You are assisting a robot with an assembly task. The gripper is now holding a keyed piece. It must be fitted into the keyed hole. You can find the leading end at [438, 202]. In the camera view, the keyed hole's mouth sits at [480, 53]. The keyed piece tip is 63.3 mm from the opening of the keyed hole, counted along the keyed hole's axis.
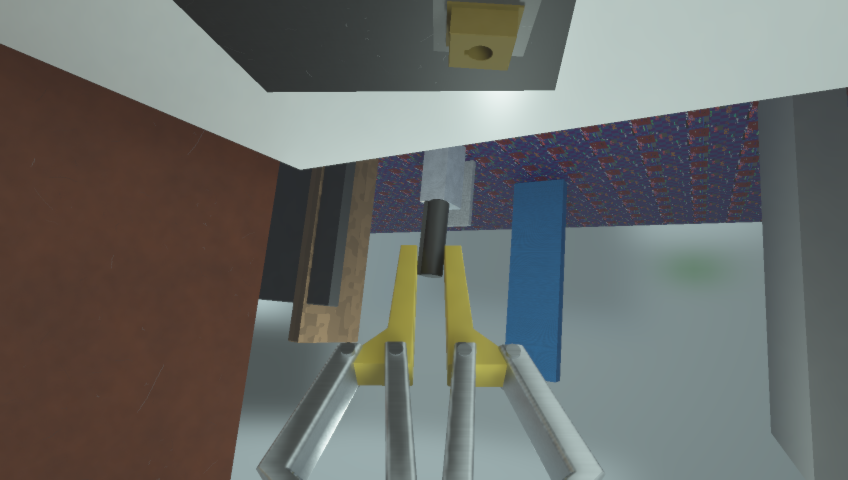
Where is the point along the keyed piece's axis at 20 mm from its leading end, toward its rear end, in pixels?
[434, 247]
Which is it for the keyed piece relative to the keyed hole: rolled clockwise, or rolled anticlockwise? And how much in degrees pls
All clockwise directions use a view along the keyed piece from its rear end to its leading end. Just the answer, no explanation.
1 degree clockwise
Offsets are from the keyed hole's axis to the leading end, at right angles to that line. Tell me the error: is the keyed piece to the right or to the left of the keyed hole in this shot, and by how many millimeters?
To the left, 12 millimeters
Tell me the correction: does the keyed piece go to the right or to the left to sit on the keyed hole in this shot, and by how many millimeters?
To the right, 12 millimeters
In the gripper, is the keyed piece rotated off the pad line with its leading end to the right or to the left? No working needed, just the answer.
Right
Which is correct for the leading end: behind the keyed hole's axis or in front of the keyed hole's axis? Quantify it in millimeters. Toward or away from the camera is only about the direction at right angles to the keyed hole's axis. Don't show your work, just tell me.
11 mm behind
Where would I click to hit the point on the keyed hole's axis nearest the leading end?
[469, 197]
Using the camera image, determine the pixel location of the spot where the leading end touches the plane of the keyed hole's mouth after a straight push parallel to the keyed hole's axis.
[450, 66]
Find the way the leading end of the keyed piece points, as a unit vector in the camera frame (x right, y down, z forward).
[0.11, -0.97, 0.23]
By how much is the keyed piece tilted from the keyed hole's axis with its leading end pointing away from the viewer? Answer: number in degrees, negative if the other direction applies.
4
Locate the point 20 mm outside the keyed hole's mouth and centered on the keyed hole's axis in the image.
[476, 97]
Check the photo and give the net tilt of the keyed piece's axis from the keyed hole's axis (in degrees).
4
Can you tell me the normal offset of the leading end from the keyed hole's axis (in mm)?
16
